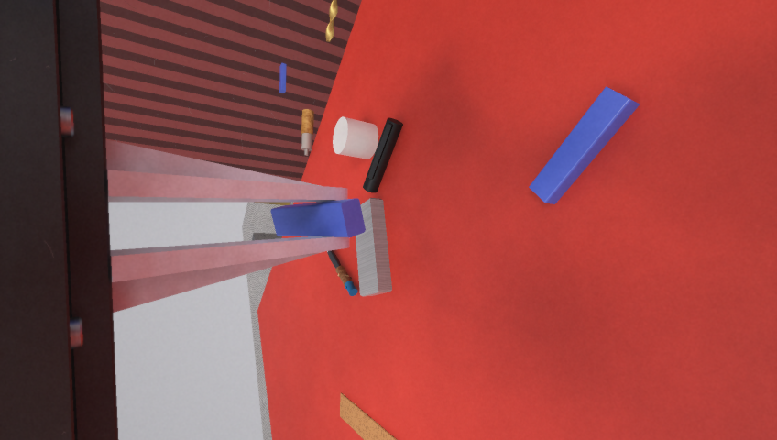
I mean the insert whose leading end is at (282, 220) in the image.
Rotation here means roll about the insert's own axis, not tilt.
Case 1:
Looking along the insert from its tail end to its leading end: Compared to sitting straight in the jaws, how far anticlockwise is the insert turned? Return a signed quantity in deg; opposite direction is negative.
13
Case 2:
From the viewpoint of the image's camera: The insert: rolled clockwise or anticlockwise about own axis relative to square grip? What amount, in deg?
13 deg anticlockwise
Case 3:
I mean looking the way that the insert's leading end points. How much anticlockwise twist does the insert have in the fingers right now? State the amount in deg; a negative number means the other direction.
13
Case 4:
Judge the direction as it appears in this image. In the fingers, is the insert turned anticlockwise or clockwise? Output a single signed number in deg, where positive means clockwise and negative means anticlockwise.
-13
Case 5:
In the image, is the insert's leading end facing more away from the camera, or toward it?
Away
